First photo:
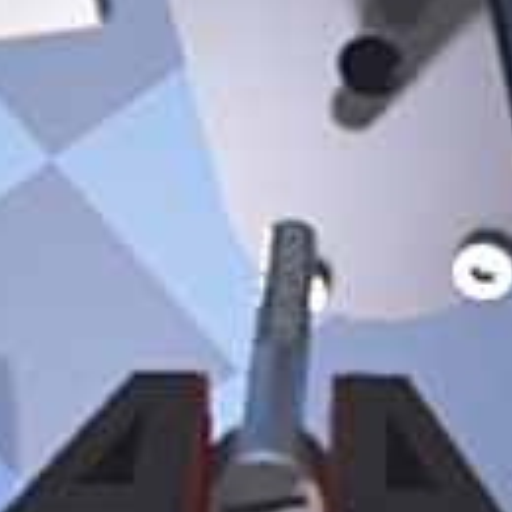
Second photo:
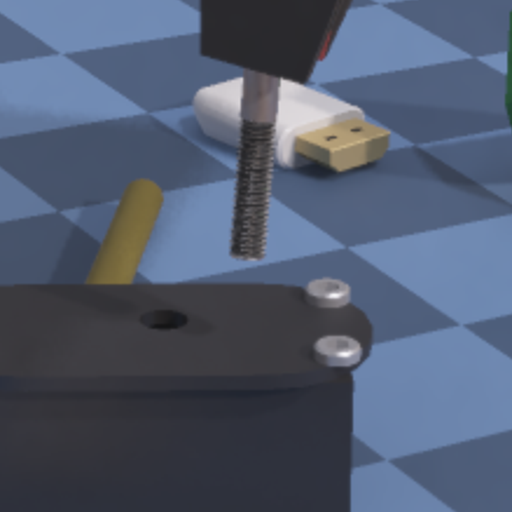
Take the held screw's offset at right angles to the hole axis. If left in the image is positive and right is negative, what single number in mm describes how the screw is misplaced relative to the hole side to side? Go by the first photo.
+1.6 mm
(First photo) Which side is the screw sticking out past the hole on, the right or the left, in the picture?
left
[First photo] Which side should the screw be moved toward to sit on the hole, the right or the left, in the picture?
right
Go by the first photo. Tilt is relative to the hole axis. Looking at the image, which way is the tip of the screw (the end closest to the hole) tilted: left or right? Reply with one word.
left
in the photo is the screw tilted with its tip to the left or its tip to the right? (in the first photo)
left
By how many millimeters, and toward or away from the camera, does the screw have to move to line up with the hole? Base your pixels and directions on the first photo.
13.2 mm toward the camera.
